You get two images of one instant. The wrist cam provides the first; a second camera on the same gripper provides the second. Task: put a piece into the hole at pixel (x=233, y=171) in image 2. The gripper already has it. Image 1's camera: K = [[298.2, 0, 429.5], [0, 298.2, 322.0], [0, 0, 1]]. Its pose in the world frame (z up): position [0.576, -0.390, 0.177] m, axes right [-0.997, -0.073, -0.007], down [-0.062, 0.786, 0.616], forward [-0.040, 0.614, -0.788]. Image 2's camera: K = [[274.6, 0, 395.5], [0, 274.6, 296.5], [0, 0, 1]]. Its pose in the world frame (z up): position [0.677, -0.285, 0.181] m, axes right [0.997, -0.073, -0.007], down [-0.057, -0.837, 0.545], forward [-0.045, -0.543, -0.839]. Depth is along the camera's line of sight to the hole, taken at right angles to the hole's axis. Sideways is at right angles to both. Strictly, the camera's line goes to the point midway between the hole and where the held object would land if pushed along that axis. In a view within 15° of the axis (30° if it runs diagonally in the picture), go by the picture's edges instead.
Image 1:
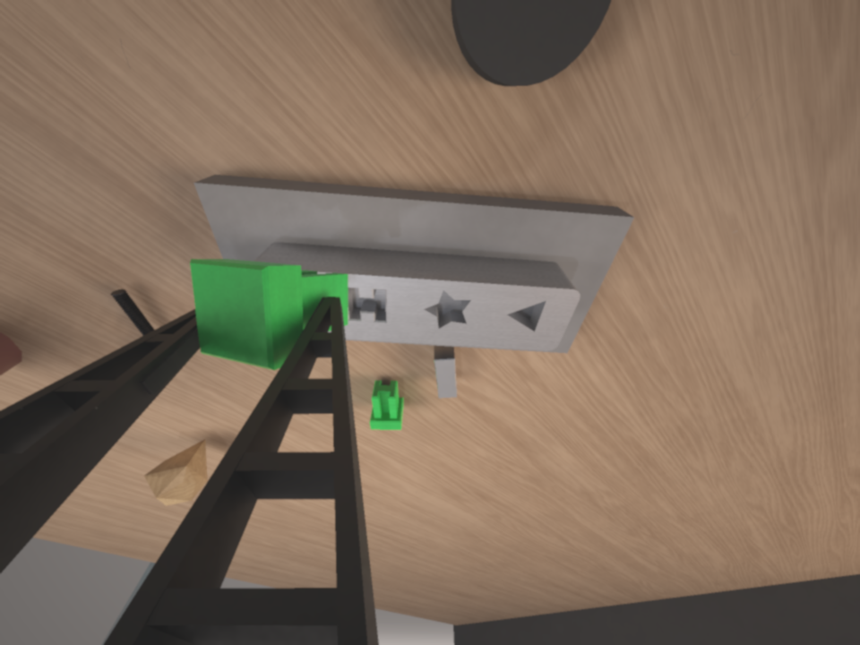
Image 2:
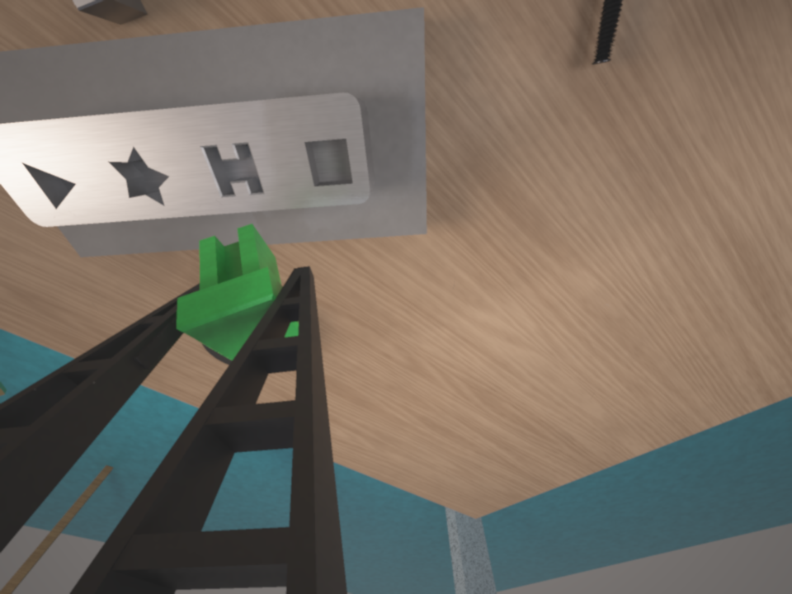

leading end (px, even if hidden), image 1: (328, 296)
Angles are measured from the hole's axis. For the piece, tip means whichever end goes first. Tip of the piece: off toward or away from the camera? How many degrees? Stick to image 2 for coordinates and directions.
Away, 13°
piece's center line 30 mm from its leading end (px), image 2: (247, 306)
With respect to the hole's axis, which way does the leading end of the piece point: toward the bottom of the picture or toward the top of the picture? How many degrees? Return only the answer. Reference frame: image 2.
up, 29°
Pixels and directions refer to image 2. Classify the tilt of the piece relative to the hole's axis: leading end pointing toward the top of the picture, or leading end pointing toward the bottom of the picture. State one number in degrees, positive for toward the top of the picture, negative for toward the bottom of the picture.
29
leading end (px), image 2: (240, 247)
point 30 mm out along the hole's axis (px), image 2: (191, 184)
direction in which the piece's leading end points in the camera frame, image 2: [-0.38, -0.77, 0.52]
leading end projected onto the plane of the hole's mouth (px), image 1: (345, 262)
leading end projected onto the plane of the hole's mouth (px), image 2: (269, 223)
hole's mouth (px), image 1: (366, 305)
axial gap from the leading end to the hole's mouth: 3.00 cm
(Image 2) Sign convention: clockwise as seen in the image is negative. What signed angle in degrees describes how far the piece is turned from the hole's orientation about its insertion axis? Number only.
5
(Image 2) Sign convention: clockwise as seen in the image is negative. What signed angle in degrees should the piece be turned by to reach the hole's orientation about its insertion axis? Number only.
-5
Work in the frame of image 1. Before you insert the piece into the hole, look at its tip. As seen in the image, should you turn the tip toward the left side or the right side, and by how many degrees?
The left side, 28 degrees
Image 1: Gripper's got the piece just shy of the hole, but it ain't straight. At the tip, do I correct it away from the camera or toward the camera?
Toward
